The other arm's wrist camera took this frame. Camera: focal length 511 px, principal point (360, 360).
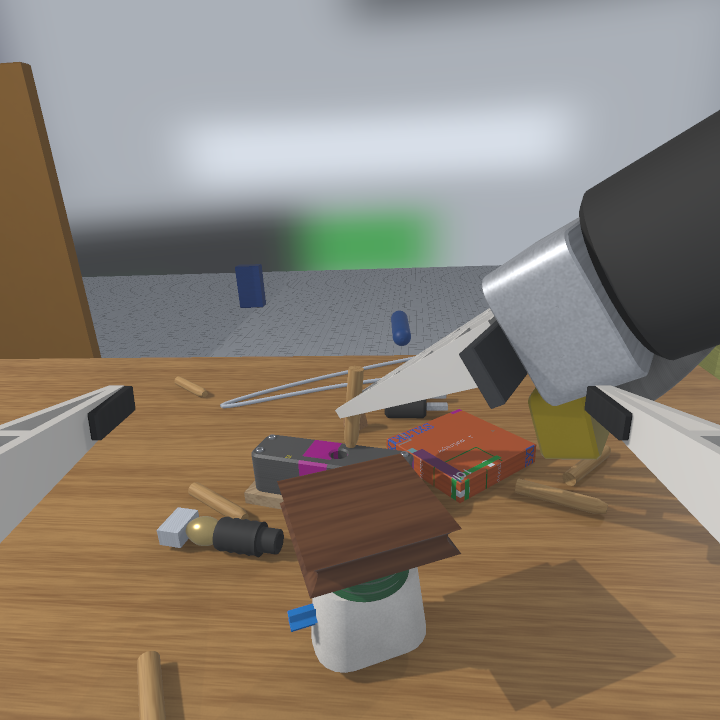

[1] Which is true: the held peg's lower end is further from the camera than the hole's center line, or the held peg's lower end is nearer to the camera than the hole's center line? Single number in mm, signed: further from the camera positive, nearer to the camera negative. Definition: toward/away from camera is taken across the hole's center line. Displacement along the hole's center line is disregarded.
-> 6.7

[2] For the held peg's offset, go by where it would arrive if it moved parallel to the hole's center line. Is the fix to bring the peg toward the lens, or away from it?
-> Toward the lens, 6.7 mm.

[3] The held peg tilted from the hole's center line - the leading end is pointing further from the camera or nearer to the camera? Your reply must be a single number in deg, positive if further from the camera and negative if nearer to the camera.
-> 0

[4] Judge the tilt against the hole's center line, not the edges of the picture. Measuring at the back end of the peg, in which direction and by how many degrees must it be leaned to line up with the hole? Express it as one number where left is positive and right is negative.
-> +7°

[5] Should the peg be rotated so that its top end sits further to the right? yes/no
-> no

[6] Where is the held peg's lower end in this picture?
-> (350, 445)

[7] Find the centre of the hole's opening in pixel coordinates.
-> (338, 453)

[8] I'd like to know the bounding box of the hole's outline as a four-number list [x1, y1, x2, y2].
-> [330, 449, 347, 458]

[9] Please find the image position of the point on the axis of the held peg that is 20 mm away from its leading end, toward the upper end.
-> (352, 415)

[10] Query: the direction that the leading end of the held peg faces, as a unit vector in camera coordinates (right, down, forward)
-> [-0.07, 0.94, 0.35]

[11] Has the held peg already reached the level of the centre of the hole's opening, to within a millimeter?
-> Yes

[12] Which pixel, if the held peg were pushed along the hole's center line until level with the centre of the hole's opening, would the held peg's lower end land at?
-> (350, 446)

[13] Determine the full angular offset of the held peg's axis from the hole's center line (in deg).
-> 7 deg
